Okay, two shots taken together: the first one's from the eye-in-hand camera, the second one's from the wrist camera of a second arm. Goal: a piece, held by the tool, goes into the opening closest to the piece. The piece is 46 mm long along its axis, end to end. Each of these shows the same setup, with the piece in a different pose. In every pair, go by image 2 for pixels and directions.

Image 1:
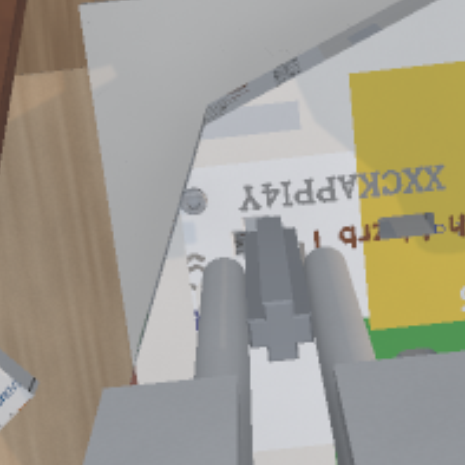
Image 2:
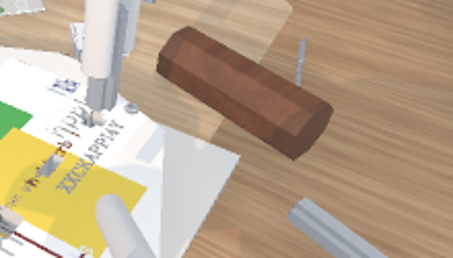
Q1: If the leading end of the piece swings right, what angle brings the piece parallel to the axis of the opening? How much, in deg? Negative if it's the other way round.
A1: 0
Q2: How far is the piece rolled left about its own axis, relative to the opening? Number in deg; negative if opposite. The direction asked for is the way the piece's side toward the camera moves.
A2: 0
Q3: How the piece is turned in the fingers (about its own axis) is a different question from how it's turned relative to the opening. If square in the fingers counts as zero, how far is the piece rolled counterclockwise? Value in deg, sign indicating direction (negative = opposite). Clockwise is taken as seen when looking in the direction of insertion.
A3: 0

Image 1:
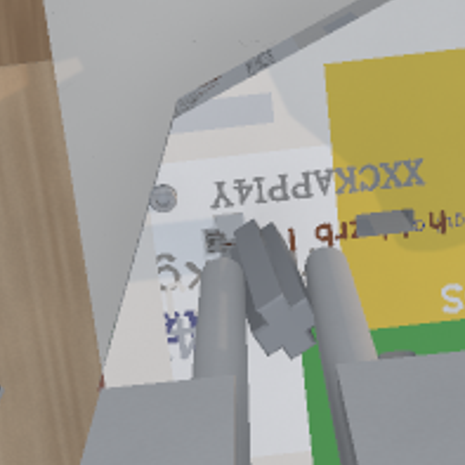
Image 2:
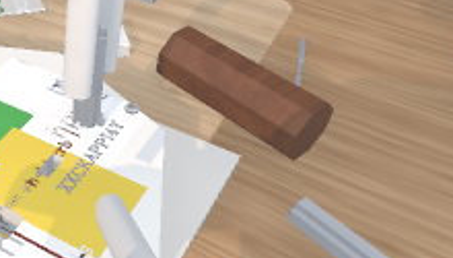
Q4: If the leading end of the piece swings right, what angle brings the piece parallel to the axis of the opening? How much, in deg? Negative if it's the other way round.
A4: -1
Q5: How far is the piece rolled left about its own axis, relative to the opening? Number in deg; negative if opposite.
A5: -27
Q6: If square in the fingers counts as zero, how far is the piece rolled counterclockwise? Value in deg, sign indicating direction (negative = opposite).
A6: +27

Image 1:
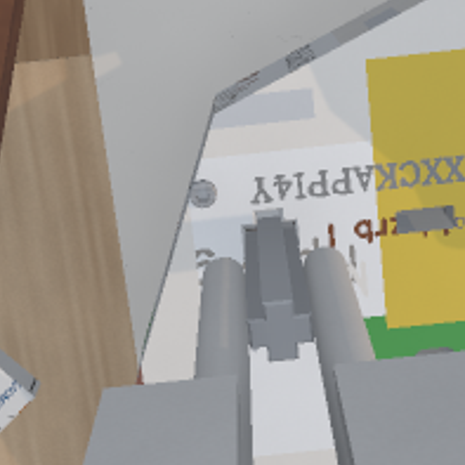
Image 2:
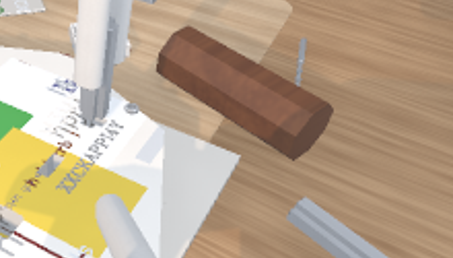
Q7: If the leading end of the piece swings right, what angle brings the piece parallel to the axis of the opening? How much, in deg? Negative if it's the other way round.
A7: 0
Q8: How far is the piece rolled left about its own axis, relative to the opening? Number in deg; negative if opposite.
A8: 0
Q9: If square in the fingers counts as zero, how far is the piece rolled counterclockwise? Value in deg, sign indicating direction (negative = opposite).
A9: 0
